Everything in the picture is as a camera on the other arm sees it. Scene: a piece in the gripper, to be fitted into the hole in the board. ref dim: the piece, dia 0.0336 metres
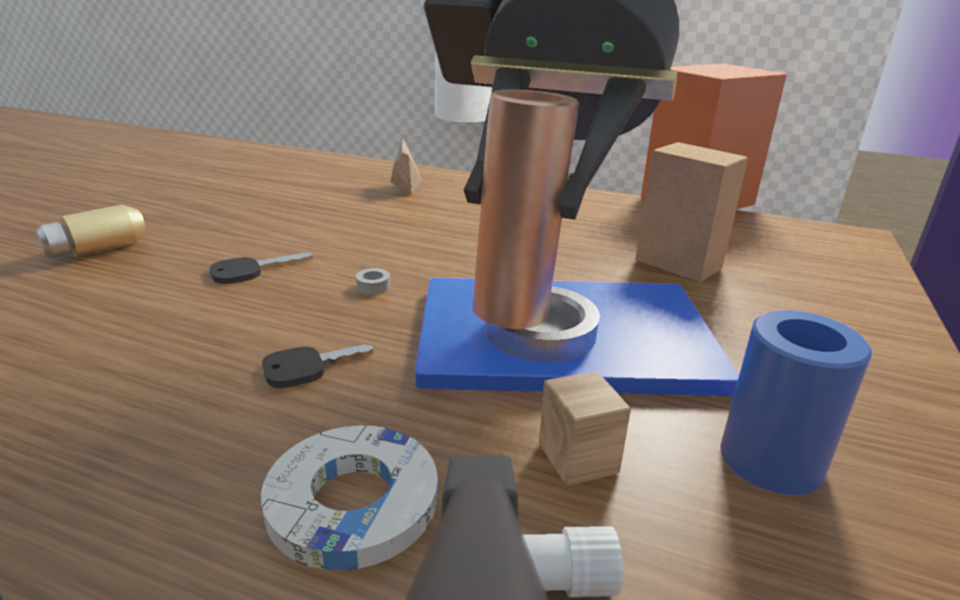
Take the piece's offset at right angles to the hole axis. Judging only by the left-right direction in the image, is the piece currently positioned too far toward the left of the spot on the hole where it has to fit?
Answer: Yes
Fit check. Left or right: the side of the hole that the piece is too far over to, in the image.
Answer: Left
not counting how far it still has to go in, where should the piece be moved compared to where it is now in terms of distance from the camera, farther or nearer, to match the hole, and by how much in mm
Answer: farther, 7.1 mm
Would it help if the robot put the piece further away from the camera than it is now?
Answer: Yes
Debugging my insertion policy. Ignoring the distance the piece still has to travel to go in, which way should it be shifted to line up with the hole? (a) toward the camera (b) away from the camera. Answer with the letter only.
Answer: b
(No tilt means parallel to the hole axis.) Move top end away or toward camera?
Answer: toward
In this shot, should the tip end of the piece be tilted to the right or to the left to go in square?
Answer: It should be tilted to the right.
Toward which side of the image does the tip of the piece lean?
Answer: Left
